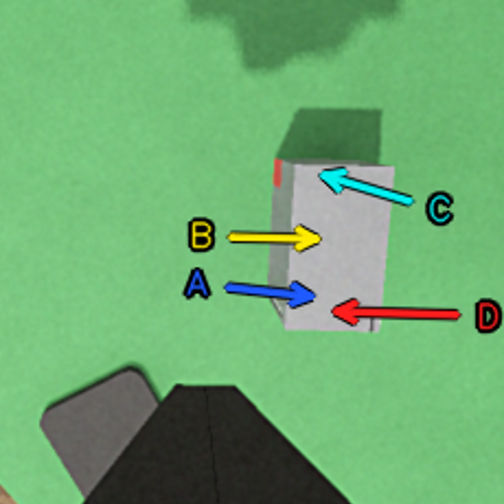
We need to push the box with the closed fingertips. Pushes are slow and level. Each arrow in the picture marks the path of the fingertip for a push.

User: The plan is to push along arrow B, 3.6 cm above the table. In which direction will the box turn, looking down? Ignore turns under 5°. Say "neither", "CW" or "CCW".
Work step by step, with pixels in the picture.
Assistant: The push goes from (231, 237) to (315, 239).
In the picture, it goes mostly right.
The center of mass is at (322, 238).
The push's line passes through the center of mass.
Pushing right, through the center of mass, slides it with almost no turn.
Answer: neither
